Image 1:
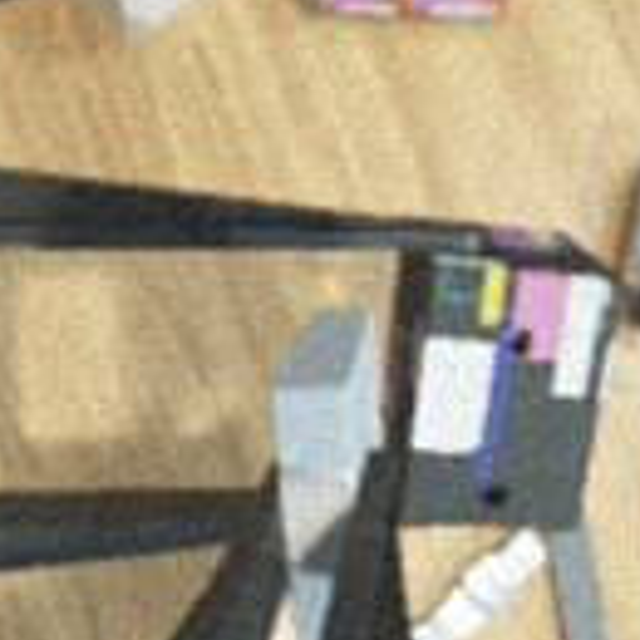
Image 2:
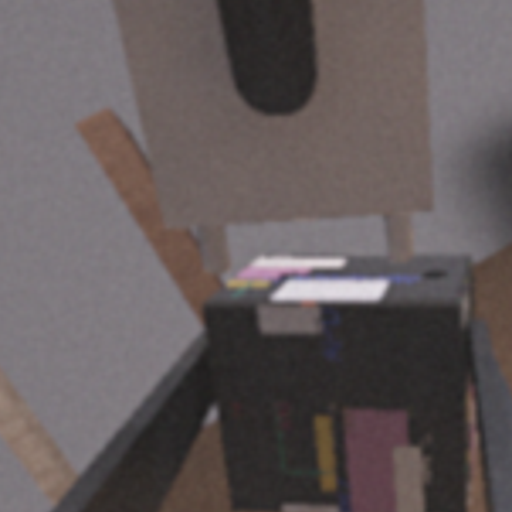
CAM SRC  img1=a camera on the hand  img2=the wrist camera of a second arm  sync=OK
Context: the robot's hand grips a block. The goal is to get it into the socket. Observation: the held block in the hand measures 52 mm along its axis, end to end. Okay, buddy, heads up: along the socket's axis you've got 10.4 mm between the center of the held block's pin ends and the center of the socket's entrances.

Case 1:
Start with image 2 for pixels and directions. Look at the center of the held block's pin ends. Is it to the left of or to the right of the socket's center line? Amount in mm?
Left, 10.1 mm
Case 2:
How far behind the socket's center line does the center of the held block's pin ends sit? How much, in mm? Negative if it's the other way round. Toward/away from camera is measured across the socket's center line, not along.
-28.8
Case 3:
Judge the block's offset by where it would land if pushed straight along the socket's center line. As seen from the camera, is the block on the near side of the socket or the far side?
near
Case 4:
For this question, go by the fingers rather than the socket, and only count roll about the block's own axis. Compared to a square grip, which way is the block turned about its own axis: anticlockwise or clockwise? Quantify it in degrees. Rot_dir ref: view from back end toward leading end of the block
0 deg
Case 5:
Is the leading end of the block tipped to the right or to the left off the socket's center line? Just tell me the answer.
Right
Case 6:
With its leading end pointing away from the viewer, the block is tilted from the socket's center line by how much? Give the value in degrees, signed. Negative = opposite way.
9
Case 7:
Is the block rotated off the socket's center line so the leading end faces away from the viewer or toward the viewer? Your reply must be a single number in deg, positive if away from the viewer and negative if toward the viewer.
9
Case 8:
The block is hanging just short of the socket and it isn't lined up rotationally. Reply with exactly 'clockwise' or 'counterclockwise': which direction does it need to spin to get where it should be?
clockwise
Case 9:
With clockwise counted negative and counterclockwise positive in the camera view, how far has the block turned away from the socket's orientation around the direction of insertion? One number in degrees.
+10°
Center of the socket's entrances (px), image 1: (507, 421)
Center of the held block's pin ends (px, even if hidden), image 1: (358, 415)
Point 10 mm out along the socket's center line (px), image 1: (517, 440)
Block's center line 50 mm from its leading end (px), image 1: (323, 539)
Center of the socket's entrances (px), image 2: (362, 274)
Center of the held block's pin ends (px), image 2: (310, 263)
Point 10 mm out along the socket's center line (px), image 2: (359, 230)
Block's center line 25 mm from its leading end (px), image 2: (291, 123)
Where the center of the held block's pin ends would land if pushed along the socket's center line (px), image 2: (315, 318)
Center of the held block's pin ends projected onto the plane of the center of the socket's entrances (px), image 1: (354, 396)
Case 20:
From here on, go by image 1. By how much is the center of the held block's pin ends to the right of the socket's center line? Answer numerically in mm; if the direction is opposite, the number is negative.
-25.9
